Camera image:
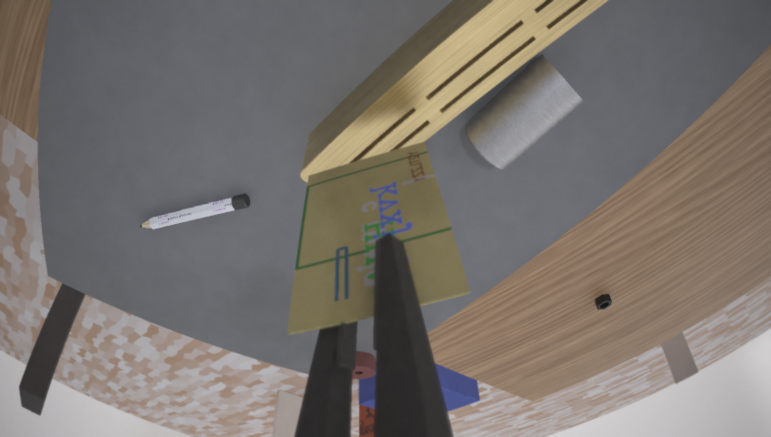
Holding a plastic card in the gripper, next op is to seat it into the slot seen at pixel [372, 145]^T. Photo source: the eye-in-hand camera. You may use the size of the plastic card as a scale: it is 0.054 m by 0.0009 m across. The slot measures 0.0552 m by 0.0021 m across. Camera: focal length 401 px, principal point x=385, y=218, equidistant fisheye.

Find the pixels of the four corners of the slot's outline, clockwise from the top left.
x=334, y=176, x=412, y=108, x=415, y=111, x=337, y=178
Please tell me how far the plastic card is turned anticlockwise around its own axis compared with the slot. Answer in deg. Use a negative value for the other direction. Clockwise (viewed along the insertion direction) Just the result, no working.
-29.3
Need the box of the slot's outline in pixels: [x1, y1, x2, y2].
[334, 108, 415, 178]
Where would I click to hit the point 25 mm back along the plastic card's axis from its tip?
x=367, y=190
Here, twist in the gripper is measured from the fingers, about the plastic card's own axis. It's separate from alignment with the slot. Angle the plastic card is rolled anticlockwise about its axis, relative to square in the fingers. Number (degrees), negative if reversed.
-27.3
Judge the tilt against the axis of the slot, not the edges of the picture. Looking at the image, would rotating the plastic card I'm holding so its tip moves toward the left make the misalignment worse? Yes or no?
Yes
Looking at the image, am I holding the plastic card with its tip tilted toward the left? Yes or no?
Yes
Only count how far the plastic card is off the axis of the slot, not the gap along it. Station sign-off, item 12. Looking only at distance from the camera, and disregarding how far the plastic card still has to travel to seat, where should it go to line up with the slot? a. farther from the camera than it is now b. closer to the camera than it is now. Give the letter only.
a
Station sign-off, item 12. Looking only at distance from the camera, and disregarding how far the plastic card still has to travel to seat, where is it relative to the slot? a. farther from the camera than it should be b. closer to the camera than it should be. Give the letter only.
b
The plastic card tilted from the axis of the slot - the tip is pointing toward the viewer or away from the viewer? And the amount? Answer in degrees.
6.2° away
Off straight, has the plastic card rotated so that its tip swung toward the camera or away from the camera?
Away from the camera
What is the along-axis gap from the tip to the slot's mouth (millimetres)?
17.1
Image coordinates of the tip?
x=365, y=159
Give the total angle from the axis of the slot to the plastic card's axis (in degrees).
6.7
